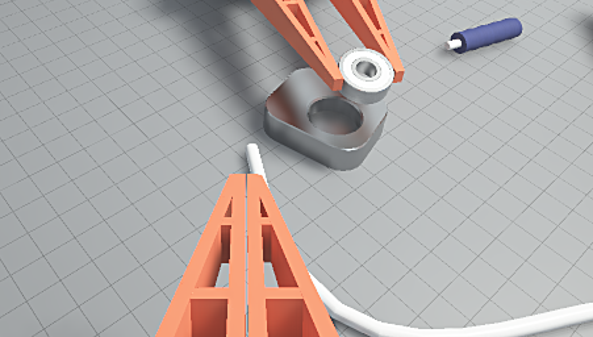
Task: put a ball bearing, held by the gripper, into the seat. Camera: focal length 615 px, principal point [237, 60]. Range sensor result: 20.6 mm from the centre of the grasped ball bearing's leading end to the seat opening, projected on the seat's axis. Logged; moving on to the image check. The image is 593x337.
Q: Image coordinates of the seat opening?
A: [334, 114]

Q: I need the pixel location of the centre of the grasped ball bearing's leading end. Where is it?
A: [361, 81]

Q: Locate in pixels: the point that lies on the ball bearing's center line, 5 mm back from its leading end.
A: [364, 74]

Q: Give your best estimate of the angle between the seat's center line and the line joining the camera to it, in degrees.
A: 48°

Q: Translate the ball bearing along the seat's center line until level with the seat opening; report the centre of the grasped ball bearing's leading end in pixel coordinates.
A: [353, 117]

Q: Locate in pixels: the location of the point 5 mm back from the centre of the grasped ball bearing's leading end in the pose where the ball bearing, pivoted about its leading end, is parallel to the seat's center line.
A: [363, 72]

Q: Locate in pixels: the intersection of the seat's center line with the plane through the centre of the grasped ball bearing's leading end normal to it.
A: [342, 79]

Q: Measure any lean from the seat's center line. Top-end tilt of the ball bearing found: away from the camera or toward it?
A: The top end is tilted 12° toward the camera.

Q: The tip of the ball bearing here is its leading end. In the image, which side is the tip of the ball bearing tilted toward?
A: Left

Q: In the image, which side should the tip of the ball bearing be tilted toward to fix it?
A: Right

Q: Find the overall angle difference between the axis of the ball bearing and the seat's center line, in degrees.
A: 13°
